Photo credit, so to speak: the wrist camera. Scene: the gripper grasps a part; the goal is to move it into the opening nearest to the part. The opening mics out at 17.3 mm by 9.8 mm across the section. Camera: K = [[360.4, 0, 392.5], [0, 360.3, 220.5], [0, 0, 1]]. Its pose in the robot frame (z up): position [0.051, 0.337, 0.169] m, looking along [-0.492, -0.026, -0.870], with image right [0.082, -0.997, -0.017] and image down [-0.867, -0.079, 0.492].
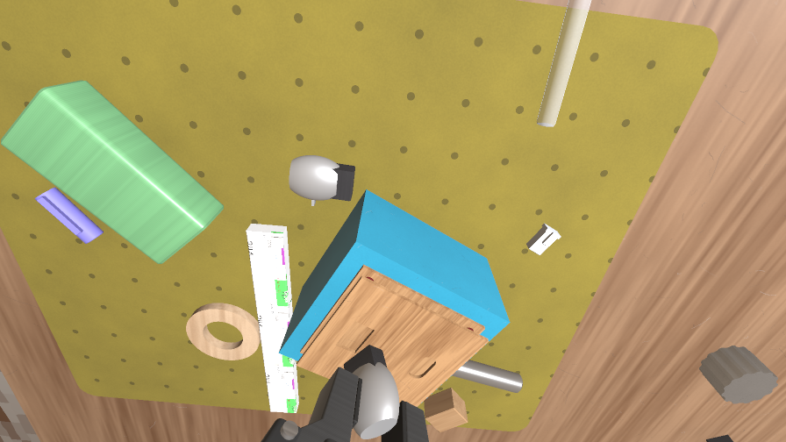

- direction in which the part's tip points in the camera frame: [-0.26, -0.60, 0.76]

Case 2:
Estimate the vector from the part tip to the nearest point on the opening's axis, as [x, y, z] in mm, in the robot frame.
[3.4, 4.2, 0.0]

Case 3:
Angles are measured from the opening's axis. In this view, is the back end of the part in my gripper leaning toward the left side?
No

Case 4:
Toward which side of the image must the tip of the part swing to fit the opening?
Right

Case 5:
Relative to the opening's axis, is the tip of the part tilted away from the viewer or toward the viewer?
toward

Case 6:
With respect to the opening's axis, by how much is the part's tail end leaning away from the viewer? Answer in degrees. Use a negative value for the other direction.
7

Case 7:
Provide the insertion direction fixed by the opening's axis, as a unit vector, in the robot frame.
[0.00, 0.00, -1.00]
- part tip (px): x=362, y=356
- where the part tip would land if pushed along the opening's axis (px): x=364, y=343
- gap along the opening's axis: 0.007 m

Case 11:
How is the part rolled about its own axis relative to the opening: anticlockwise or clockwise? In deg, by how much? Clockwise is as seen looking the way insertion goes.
clockwise, 16 degrees

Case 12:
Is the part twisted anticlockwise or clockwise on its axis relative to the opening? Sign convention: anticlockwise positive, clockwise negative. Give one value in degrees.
-16

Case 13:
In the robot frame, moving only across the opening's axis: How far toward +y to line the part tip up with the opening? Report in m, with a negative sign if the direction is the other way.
0.004

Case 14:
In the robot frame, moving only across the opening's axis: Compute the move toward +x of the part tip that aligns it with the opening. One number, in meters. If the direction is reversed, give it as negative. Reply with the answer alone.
0.003

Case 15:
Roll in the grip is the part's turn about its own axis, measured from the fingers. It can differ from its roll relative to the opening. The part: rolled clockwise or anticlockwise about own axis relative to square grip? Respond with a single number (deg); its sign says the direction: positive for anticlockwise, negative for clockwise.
-16

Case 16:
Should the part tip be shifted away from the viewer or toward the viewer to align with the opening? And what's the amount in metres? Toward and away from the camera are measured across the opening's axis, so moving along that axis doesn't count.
toward, 0.003 m

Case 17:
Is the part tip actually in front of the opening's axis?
no
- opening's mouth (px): x=354, y=337

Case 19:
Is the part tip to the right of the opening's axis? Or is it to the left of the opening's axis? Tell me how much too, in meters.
right, 0.004 m

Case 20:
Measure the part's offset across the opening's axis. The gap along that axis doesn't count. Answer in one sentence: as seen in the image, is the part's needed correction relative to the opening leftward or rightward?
Its needed correction is leftward.
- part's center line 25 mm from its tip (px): x=375, y=416
